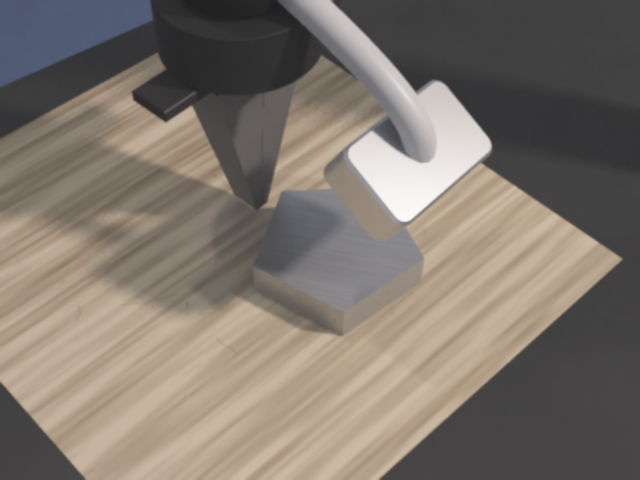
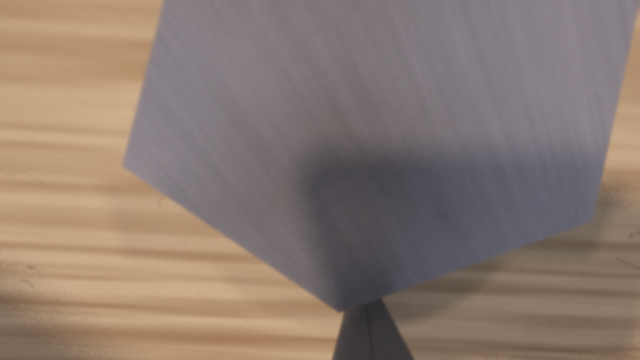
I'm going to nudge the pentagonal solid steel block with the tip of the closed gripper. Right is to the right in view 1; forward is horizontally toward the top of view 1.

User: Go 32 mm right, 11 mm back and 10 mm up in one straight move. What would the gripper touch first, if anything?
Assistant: The pentagonal solid steel block
